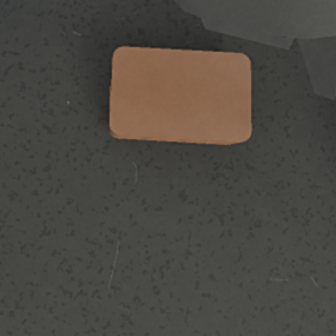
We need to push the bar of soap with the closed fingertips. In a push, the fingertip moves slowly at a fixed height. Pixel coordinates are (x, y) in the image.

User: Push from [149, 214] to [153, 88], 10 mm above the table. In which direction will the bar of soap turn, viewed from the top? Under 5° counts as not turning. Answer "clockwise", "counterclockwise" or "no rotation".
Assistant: clockwise
